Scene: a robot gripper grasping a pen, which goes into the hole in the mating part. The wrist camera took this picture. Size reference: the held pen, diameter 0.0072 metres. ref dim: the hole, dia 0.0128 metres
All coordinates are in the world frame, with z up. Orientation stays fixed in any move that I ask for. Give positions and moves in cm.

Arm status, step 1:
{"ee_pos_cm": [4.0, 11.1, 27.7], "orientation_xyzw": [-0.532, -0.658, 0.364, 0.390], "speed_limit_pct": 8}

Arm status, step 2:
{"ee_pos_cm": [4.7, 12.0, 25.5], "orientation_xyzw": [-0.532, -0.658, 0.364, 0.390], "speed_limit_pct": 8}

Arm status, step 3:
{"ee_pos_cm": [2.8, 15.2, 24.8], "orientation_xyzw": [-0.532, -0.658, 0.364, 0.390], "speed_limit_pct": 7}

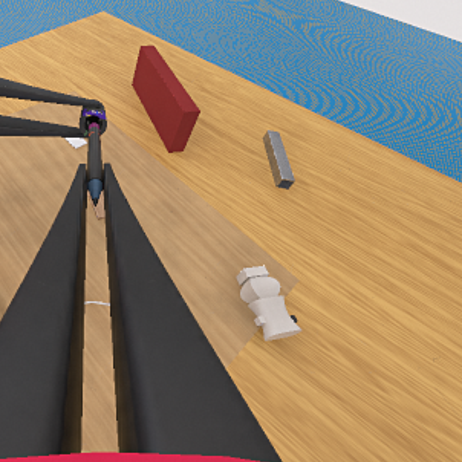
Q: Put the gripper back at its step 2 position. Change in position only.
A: [1.9, -3.2, 0.7]
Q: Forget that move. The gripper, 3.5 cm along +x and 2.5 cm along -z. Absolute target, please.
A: [6.3, 15.2, 22.3]
